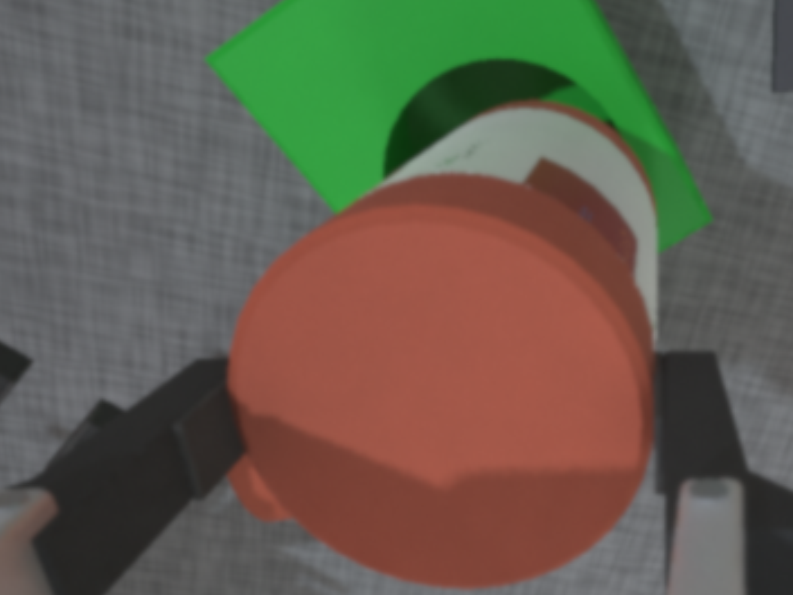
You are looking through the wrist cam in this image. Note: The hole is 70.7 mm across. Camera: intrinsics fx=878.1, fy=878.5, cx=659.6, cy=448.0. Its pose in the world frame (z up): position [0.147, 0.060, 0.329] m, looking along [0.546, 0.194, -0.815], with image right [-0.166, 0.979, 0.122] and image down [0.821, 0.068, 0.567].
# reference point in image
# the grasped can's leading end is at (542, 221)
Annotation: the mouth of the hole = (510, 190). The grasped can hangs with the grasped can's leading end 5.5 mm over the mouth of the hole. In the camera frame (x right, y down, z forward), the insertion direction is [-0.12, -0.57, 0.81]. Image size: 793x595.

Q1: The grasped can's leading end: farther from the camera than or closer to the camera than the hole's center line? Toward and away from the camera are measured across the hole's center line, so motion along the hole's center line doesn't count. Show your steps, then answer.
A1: Leading end at (542, 221), hole at (510, 190)
Gap along the axis ≈ 5.5 mm
Pushed straight in, it lands at (542, 215)
Its miss has a component of 23.3 px farther from the camera
Scale that way ≈ 3.38 px/mm
Offset = 23.3 / 3.38 = 6.9 mm
Final answer: Farther

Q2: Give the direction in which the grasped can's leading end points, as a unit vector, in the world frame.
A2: [0.10, 0.14, -0.98]

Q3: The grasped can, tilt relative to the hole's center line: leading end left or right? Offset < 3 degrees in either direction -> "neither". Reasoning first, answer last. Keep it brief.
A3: Leading end at (542, 221)
50 mm back along its center line: (518, 271)
If it were straight, that would be at (545, 295)
The difference has a component of 27.8 px left
At about 4.22 px/mm, that's 27.8 / 4.22 = 6.6 mm
Its rear end leans asin(6.6 / 50) = 8° that way, so its leading end points right
Final answer: Right

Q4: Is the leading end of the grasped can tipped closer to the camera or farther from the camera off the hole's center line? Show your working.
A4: Leading end at (542, 221)
50 mm back along its center line: (518, 271)
If it were straight, that would be at (545, 295)
The difference has a component of 22.1 px closer to the camera
At about 3.88 px/mm, that's 22.1 / 3.88 = 5.7 mm
Its rear end leans asin(5.7 / 50) = 7° that way, so its leading end points farther from the camera
Final answer: Farther

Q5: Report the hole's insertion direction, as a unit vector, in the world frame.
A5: [0.00, 0.00, -1.00]

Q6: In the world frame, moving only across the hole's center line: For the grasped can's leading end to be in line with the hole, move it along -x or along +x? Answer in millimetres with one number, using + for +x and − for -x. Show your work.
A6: Move right ≈ -9.3 mm, along [-0.08, 1.00, 0.00]
Move farther from the camera ≈ -6.9 mm, along [1.00, 0.08, 0.00]
x: -9.3 × -0.08 + -6.9 × 1.0 = -6.2 mm
Final answer: -6.2

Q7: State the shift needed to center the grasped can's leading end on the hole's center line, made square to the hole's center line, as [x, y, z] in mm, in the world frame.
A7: [-6.2, -9.8, 0.0]
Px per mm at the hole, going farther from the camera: 3.4
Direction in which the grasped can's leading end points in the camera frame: [0.00, -0.46, 0.89]
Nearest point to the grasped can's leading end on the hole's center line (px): (510, 196)
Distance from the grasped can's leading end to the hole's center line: 11.6 mm
